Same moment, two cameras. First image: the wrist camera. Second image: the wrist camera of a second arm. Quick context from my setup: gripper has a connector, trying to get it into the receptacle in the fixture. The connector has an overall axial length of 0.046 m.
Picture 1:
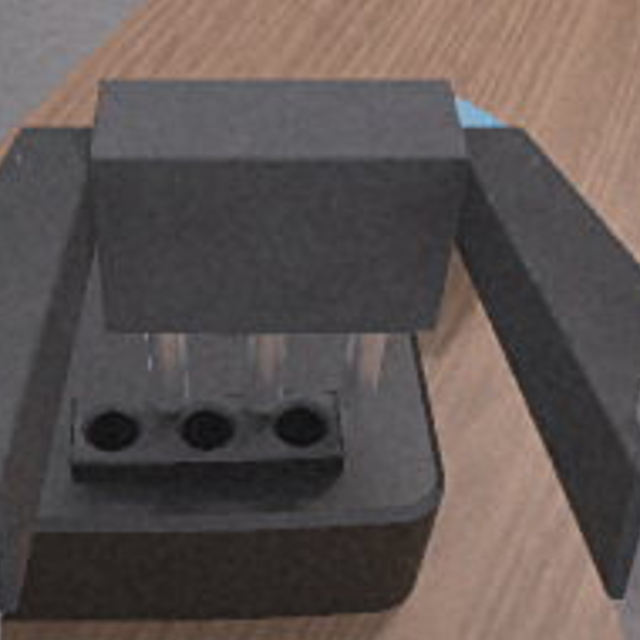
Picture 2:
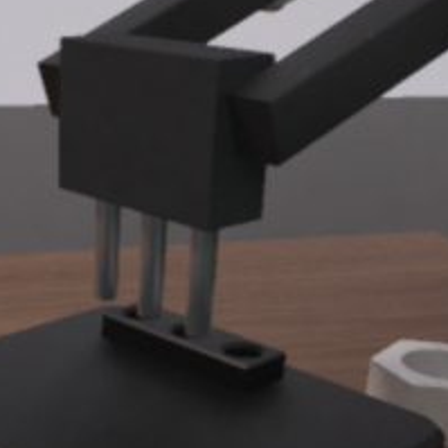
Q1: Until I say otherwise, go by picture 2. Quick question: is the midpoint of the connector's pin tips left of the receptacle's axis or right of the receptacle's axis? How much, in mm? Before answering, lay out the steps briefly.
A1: Tip at [150, 314], receptacle at [190, 330]
Gap along the axis ≈ 1.8 mm
Pushed straight in, it lands at [149, 323]
Its miss has a component of 41.0 px left
Scale that way ≈ 5.57 px/mm
Offset = 41.0 / 5.57 = 7.4 mm
Final answer: Left, 7.4 mm
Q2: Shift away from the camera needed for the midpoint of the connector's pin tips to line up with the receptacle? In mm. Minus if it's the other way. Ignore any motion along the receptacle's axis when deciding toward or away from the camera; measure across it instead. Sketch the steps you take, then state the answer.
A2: Picture 2: tip at [150, 314], receptacle at [190, 330]
Picture 1: tip at [263, 398], receptacle at [206, 426]
Let g be the gap along the axis, d the offset away from picture 2's camera, and s the offset to the right in picture 2
s ≈ -7.4 mm
In picture 2 it looks 2.6 mm out along the axis: 0.94 g + 0.35 d + 0.01 s = 2.6
In picture 1 it looks 3.5 mm out along the axis: 0.58 g - 0.59 d - 0.56 s = 3.5
Solving: g = 1.8 mm, d = 2.8 mm
Final answer: -2.8
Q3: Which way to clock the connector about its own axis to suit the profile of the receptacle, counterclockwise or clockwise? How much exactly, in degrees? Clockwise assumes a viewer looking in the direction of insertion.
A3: Counterclockwise, 2°
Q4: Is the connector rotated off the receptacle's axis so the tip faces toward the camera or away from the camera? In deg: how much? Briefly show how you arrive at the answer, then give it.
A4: Tip at [150, 314]
30 mm back along its center line: [157, 146]
If it were straight, that would be at [157, 146]
The difference has a component of 0.0 px toward the camera
At about 1.17 px/mm, that's 0.0 / 1.17 = 0.0 mm
Its tail end leans asin(0.0 / 30) = 0° that way
Final answer: 0°
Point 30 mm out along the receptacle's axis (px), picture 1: [206, 264]
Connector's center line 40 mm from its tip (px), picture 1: [276, 164]
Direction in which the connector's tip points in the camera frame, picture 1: [0.01, 0.79, 0.61]
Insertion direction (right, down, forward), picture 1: [0.01, 0.79, 0.61]
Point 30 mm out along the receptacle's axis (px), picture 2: [200, 162]
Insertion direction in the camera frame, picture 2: [-0.01, 0.91, 0.40]
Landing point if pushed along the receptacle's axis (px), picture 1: [262, 406]
